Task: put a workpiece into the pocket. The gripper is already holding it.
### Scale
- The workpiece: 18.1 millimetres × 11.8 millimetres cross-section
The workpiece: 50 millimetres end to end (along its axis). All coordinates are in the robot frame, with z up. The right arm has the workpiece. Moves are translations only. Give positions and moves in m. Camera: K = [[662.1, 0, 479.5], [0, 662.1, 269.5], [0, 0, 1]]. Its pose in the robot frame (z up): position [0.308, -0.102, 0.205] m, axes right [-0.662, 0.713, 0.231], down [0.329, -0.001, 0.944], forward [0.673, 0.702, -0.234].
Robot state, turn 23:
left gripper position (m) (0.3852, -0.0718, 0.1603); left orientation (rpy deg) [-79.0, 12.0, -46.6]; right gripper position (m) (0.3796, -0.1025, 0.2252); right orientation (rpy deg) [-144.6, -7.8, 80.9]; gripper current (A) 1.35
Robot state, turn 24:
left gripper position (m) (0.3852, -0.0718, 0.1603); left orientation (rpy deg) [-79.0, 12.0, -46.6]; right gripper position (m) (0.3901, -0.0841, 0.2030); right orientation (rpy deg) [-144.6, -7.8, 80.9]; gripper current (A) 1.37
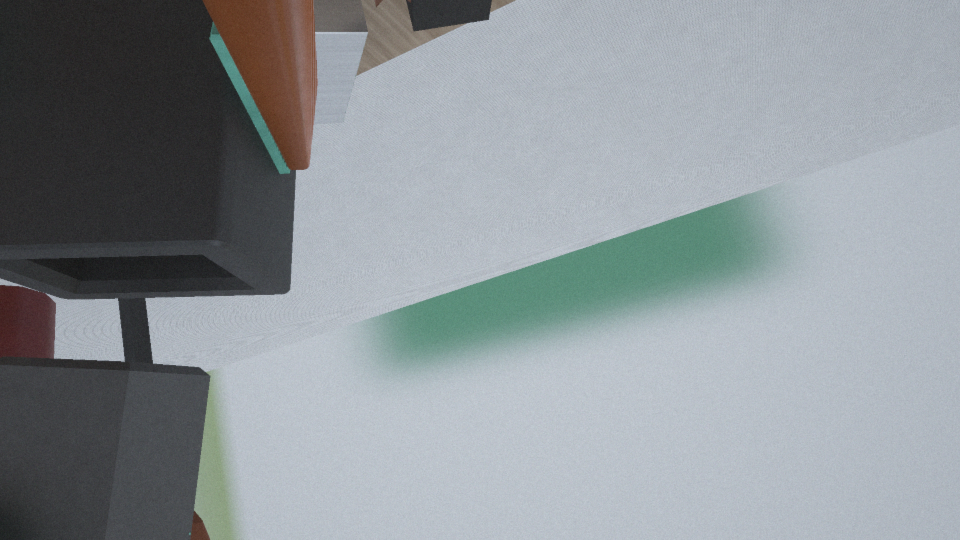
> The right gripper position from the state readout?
(0.3901, -0.0841, 0.2030)
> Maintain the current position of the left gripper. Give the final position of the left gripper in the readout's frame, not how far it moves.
(0.3852, -0.0718, 0.1603)
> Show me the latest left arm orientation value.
[-79.0, 12.0, -46.6]
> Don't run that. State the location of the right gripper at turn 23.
(0.3796, -0.1025, 0.2252)
